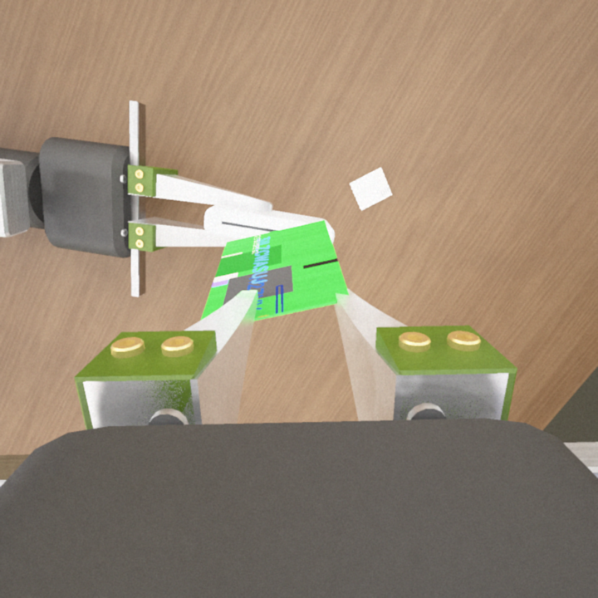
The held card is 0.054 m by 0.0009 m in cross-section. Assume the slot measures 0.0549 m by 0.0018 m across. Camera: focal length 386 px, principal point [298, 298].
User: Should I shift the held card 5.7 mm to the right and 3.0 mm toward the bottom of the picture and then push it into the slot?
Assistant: Not yet. That move goes the wrong way. Swing the held card's tail end 11 degrees toward the top of the picture, pivoting on its tip. Turn it 22 degrees clockwise, as seen from its tail end. Move the held card 5.7 mm to the left and 3.0 mm toward the bottom of the picture. Then slide it straight in.

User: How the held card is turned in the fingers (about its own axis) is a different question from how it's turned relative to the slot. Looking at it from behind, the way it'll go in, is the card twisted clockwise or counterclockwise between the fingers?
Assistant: counterclockwise

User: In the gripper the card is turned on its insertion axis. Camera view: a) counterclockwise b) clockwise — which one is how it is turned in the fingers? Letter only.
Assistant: a
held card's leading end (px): [275, 231]
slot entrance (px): [267, 230]
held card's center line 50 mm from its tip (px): [274, 271]
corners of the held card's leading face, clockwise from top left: [229, 241], [322, 220], [322, 221], [229, 242]
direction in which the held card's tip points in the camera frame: [-0.04, -0.49, 0.87]
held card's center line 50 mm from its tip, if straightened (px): [272, 250]
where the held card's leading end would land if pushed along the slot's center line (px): [276, 225]
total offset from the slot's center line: 6.4 mm
